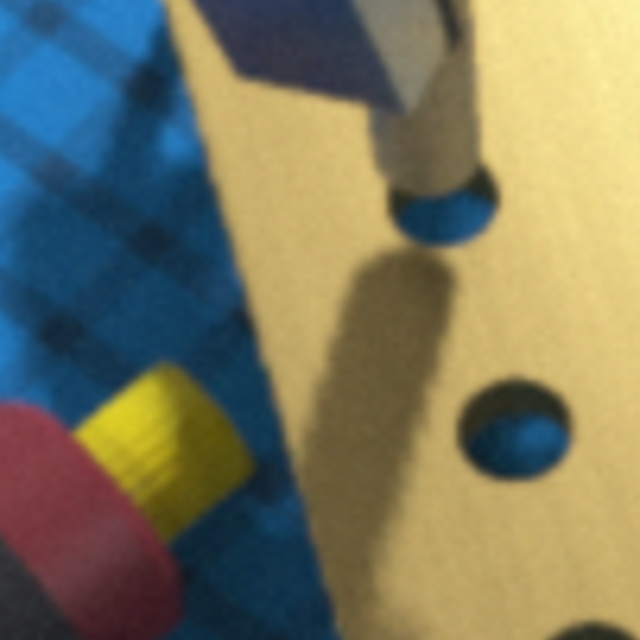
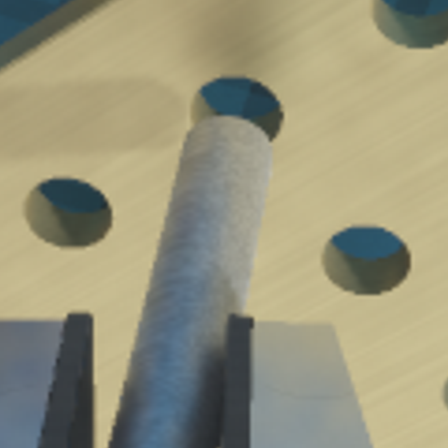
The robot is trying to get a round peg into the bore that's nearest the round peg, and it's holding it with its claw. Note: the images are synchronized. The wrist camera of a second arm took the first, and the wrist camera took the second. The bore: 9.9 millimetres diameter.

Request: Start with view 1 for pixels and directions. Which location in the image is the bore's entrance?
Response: (442, 198)

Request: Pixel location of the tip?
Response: (426, 150)

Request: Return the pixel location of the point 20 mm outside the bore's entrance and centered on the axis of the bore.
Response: (422, 65)

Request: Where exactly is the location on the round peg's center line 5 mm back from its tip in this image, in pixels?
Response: (423, 120)

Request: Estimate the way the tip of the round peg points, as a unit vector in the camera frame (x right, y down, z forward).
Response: [-0.04, 0.35, 0.94]

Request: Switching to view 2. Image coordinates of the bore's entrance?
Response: (236, 115)

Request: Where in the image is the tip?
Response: (228, 148)

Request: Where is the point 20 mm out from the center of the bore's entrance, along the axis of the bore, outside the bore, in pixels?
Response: (216, 232)

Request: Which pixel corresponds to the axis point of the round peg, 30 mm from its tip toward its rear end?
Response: (183, 358)

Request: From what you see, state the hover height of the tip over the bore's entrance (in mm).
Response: 7.2 mm

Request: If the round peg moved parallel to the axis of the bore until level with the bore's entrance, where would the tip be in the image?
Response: (235, 108)

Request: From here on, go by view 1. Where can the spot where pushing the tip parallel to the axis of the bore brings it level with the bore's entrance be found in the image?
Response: (434, 196)
